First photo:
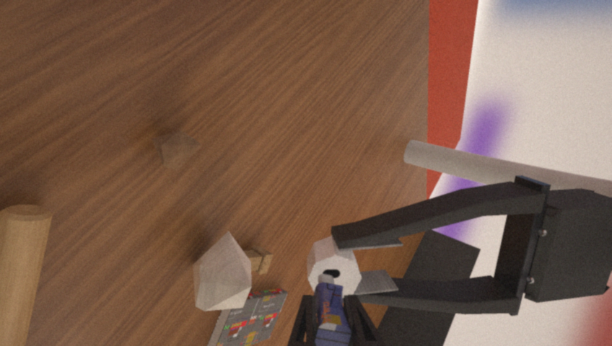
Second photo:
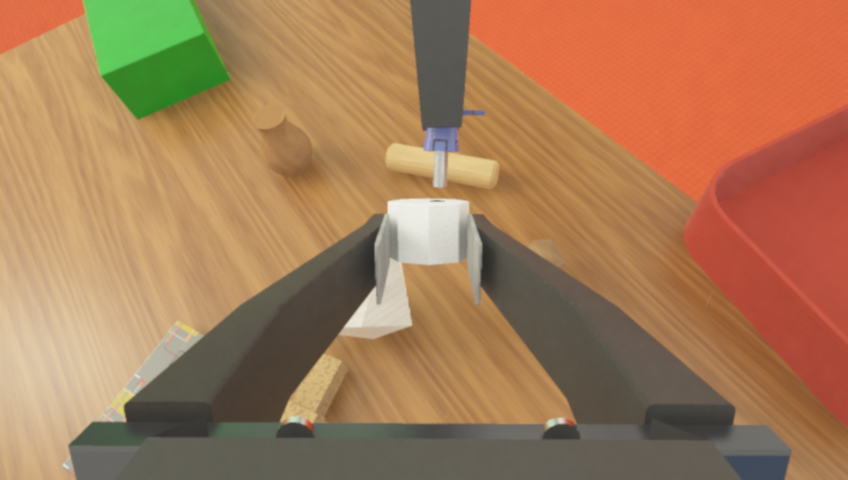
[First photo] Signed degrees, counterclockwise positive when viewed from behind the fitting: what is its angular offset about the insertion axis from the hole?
-12.4
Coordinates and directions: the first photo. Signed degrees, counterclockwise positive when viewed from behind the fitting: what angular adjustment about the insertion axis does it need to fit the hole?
+12.4
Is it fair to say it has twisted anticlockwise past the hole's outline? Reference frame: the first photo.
No
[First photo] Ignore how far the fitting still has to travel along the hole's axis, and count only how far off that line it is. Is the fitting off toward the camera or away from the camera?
toward the camera
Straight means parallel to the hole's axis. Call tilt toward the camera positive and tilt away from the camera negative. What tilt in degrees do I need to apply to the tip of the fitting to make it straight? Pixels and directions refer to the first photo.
+2.1°
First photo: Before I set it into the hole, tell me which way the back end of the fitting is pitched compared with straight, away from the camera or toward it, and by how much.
Toward the camera by 2.1°
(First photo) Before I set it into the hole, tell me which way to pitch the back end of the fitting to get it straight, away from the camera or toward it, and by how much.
Away from the camera by 2.1°
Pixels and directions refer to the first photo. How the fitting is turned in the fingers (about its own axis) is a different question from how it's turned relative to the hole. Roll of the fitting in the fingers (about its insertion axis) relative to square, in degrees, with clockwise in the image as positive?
12.4°
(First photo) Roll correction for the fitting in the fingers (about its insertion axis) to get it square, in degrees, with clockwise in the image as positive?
-12.4°
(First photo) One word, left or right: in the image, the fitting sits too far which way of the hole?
left
